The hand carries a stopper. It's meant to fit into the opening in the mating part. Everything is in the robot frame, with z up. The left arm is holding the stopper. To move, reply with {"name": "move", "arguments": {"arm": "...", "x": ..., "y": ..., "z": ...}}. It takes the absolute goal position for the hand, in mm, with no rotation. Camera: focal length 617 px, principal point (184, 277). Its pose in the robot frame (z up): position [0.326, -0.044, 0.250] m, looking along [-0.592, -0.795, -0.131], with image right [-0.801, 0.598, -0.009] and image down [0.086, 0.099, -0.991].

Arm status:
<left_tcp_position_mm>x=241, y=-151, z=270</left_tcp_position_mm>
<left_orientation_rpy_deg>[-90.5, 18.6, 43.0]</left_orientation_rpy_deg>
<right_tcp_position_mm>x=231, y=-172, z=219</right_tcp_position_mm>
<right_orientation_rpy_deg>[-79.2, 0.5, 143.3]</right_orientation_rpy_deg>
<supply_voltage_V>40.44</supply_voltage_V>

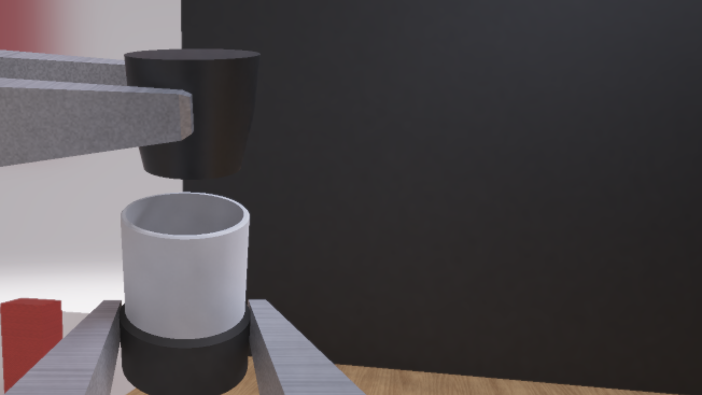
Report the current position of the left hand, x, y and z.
x=241, y=-151, z=270

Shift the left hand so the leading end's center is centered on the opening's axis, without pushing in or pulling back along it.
{"name": "move", "arguments": {"arm": "left", "x": 243, "y": -151, "z": 270}}

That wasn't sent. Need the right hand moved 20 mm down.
{"name": "move", "arguments": {"arm": "right", "x": 231, "y": -172, "z": 199}}
